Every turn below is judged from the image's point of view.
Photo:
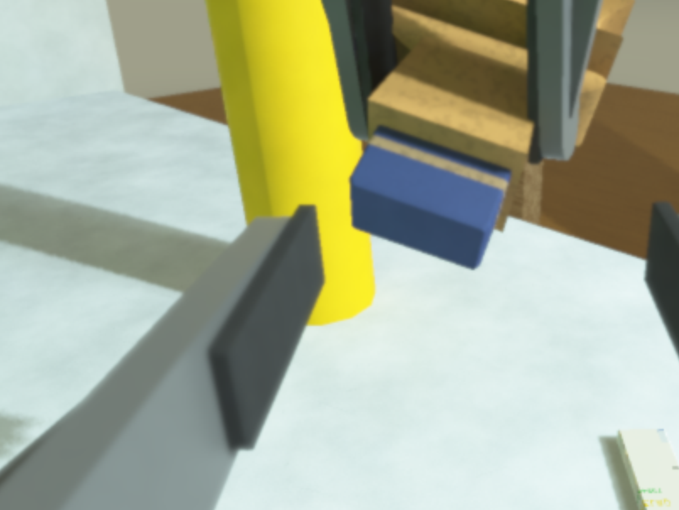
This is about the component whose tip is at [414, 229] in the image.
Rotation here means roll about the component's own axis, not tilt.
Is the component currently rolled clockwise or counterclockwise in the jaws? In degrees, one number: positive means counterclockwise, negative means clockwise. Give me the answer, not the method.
-20
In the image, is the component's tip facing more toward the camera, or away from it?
Toward
